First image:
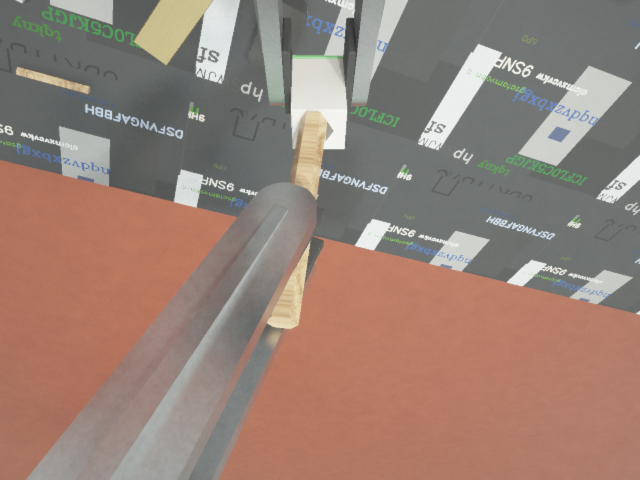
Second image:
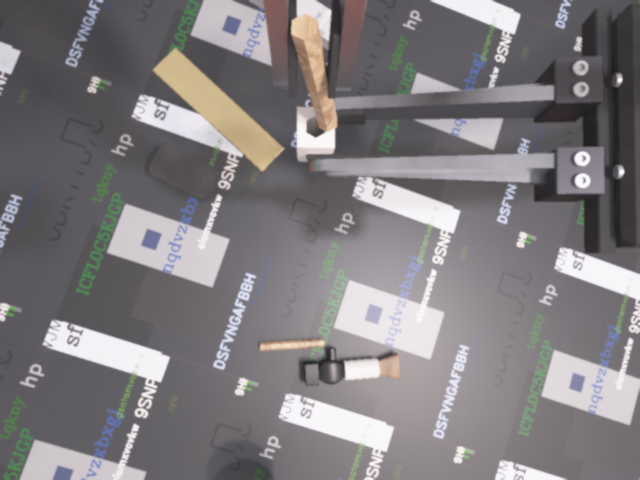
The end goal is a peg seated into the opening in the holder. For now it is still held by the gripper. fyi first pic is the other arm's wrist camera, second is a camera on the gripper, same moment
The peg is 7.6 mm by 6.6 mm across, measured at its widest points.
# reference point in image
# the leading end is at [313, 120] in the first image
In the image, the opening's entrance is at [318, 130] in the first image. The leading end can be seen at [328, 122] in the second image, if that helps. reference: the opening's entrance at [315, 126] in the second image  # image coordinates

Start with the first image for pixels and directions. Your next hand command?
Tilt the peg's back end 8 deg right and 8 deg toward the camera, pivoting on its leading end. Shift the peg 1.3 mm right and 4.6 mm away from the camera. Then push it straight in.
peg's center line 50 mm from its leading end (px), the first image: [287, 284]
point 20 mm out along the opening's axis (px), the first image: [319, 181]
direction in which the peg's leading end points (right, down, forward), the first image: [0.11, -0.87, 0.48]
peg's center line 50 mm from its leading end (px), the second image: [309, 47]
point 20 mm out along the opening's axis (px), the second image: [316, 110]
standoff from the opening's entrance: 0.9 mm
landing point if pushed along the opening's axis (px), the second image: [327, 123]
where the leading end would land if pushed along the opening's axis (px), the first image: [313, 118]
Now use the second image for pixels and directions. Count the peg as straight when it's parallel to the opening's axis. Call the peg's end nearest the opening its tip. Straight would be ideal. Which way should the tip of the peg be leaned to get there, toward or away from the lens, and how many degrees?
Away from the lens, 7°
